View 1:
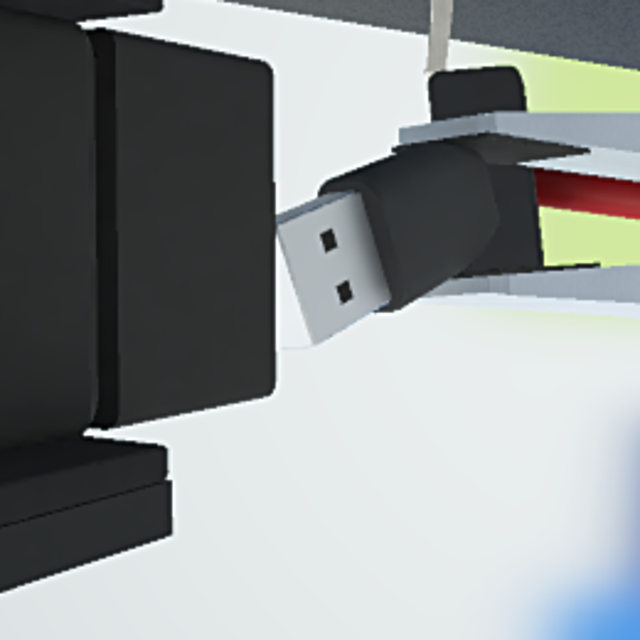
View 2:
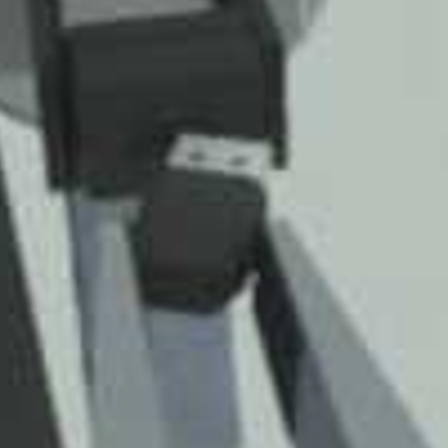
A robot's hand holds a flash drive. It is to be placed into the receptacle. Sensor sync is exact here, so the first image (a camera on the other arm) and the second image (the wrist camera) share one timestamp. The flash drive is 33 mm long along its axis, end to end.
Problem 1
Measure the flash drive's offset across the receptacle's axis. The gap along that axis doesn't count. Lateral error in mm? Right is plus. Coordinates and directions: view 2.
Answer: 6.0 mm
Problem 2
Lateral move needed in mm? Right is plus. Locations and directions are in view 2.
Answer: -6.0 mm
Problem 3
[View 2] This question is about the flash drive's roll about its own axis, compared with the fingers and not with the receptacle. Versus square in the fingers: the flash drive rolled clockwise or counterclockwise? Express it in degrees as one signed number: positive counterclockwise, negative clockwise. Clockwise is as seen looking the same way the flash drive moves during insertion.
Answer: 0
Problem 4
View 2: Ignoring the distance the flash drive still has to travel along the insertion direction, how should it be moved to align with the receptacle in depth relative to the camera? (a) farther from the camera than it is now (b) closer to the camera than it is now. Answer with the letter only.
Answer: a
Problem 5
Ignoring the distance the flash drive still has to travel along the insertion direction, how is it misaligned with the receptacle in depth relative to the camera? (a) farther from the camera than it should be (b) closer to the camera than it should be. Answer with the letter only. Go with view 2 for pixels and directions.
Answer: b
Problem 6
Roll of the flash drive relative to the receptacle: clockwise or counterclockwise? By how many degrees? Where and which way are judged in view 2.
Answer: Clockwise, 5°
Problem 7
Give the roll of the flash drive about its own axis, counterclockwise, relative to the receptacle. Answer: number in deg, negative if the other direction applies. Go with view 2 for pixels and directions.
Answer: -5
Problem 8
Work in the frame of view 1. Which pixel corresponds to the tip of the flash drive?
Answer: (276, 289)
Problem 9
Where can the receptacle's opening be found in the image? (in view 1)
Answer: (187, 229)
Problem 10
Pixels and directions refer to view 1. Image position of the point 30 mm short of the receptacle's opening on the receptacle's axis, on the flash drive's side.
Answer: (424, 229)
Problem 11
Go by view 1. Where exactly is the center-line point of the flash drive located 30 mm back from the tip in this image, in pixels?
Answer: (456, 198)
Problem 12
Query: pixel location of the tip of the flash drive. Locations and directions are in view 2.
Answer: (224, 154)
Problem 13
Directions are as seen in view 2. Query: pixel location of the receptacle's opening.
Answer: (173, 137)
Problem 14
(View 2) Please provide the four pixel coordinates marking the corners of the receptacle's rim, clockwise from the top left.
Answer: (127, 126), (216, 117), (218, 147), (130, 157)
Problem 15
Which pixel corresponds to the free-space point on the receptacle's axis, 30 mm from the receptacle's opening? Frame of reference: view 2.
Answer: (202, 250)
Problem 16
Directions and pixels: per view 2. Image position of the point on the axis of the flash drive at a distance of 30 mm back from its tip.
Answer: (181, 275)
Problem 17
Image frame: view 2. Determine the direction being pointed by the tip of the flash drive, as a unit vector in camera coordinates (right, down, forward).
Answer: [0.26, -0.47, 0.84]
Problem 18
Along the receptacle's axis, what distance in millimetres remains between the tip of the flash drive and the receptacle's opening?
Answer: 12.5 mm
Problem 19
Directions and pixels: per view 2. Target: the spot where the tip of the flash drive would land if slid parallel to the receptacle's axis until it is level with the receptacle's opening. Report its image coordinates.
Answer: (211, 111)
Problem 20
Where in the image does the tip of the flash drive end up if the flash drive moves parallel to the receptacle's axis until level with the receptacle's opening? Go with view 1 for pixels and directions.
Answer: (157, 298)
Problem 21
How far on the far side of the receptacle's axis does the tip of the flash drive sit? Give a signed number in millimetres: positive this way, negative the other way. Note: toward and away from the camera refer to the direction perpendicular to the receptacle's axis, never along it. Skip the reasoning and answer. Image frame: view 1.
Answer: 3.5
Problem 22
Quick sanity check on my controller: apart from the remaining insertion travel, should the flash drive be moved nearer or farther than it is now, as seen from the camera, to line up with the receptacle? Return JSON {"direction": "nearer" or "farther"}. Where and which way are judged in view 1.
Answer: {"direction": "nearer"}
